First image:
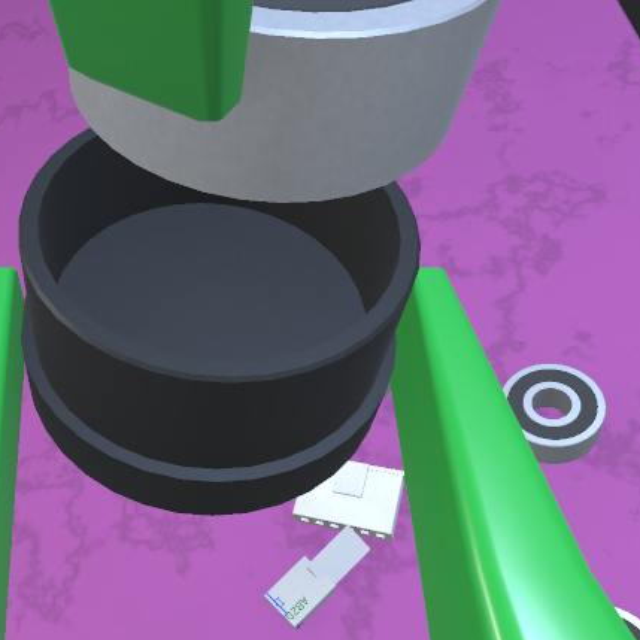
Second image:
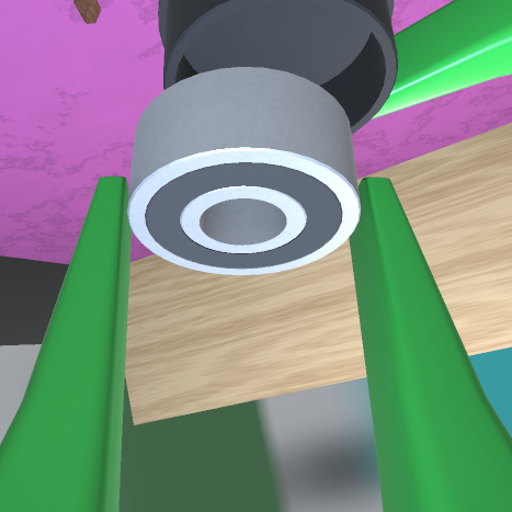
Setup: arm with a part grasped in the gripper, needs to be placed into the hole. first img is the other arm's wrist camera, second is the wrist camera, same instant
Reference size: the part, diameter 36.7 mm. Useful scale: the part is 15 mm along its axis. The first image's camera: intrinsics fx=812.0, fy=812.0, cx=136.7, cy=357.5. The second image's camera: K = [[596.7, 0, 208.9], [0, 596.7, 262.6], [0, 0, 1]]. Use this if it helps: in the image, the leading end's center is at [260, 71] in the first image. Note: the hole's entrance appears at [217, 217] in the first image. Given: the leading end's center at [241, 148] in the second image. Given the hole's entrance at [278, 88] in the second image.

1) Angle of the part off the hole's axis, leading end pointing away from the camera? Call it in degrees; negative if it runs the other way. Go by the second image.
1
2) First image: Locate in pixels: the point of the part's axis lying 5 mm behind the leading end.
[268, 23]
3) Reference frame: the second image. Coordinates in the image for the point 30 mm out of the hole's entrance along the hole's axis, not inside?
[288, 232]
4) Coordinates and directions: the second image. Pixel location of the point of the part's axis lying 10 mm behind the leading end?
[242, 196]
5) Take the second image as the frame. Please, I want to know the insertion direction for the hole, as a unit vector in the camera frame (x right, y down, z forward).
[0.00, -0.89, 0.45]
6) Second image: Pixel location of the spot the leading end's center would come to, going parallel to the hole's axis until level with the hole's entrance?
[240, 90]
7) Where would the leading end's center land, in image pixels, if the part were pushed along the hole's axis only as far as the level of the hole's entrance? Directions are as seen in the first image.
[245, 178]
